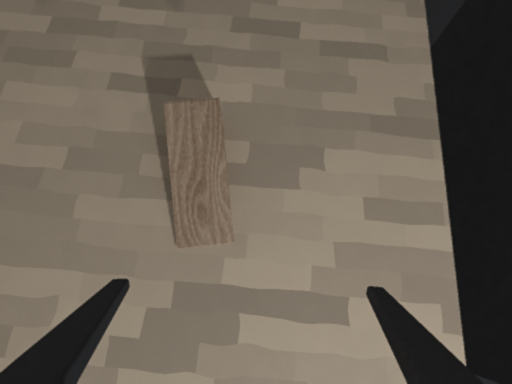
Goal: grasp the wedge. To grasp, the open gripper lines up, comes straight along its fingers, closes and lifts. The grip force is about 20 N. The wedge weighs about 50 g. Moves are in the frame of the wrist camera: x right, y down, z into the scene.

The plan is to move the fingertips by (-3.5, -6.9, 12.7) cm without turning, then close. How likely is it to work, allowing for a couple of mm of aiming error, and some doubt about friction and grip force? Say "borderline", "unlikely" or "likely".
likely
